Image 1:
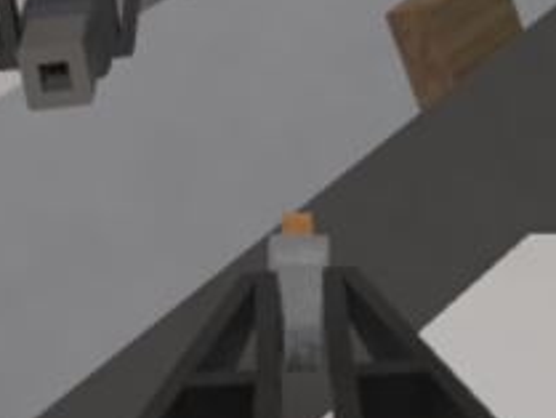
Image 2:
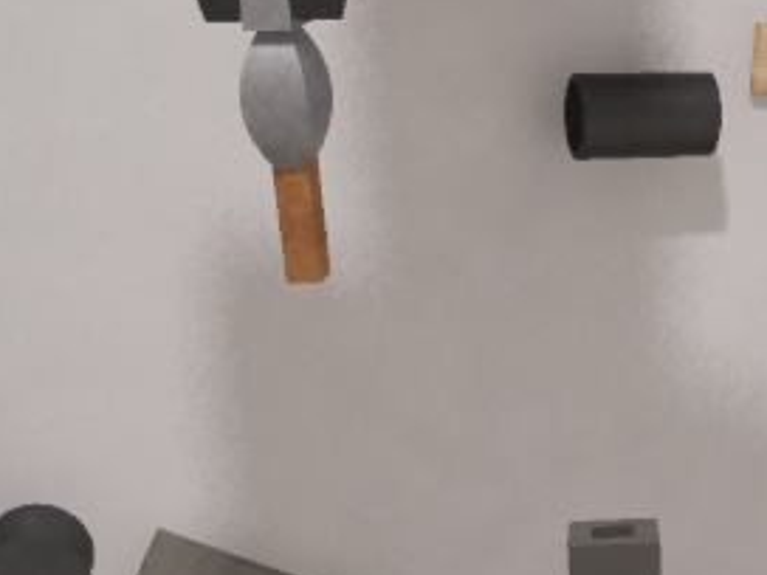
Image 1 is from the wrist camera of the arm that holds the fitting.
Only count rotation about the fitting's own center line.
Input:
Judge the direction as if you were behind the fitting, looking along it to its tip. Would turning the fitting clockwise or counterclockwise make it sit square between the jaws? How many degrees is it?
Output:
4.6° counterclockwise
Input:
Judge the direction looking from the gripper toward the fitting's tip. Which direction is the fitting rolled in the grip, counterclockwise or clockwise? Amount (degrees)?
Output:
4.6° clockwise
